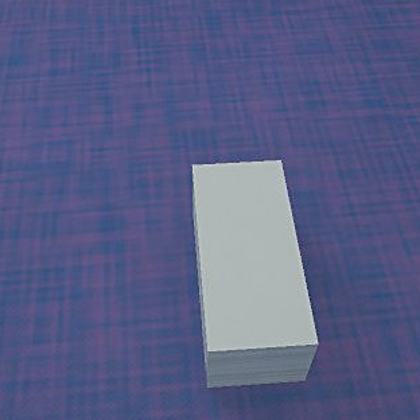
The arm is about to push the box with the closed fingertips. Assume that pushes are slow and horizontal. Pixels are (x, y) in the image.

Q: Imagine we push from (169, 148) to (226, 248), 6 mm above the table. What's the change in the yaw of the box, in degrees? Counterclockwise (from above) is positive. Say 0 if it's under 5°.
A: 0
